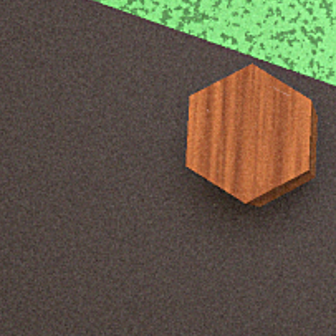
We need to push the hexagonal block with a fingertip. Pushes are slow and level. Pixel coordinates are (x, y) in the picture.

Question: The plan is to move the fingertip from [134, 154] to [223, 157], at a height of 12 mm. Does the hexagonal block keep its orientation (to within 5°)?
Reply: No
